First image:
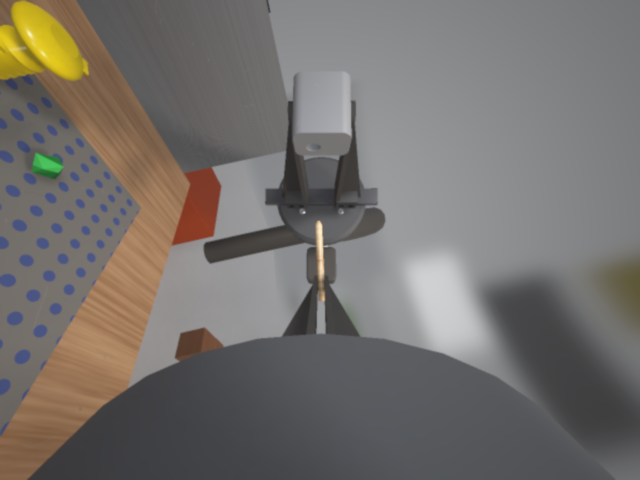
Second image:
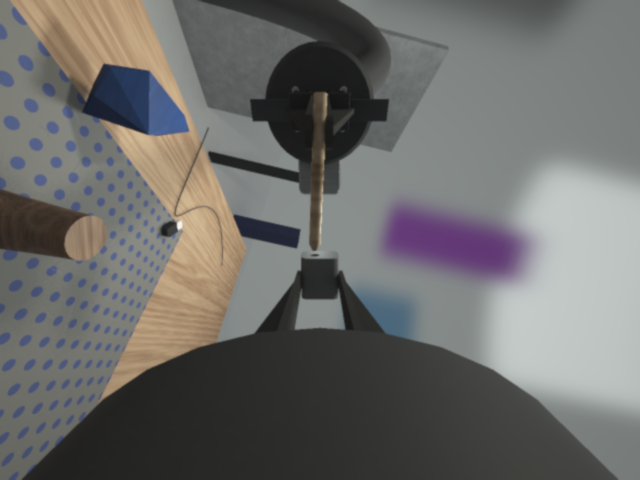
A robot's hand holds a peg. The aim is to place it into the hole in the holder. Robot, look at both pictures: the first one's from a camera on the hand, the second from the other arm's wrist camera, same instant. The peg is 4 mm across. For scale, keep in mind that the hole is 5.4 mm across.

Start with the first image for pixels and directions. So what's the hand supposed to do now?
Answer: Tilt the peg's back end 3° left and 4° towards the camera, pivoting on its tip. Shift the peg 2.6 mm left and 59.4 mm towards the camera. Then guide it straight in.
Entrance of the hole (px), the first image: (313, 147)
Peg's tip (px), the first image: (318, 221)
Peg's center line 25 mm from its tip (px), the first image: (320, 260)
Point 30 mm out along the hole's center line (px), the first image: (313, 218)
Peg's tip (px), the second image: (314, 250)
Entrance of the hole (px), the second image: (314, 255)
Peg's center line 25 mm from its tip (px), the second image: (317, 178)
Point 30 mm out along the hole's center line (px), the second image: (314, 205)
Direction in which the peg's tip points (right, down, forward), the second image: [-0.04, 0.96, 0.27]
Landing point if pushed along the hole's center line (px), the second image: (314, 296)
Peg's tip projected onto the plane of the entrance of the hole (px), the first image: (318, 194)
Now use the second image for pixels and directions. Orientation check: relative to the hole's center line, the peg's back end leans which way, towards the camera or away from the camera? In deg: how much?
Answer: 4° towards
